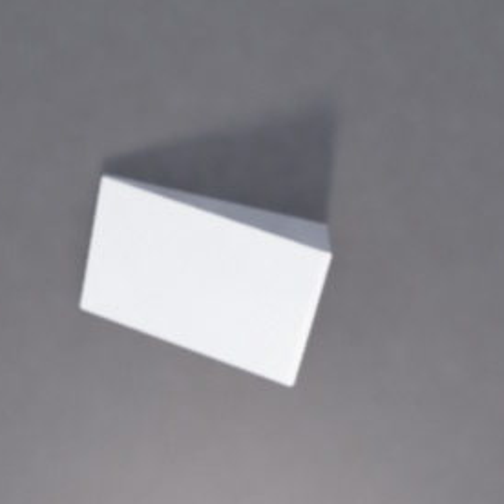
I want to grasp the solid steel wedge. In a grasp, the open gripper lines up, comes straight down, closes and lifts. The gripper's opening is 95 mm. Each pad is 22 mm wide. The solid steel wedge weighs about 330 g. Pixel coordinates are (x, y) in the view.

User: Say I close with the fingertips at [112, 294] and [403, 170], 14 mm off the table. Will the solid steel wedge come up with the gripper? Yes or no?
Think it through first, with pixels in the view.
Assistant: Way in: clear.
The fingers overlap it by 9 mm from their tips.
They meet a corner or a slope.
That's too steep for friction to hold.
Answer: No
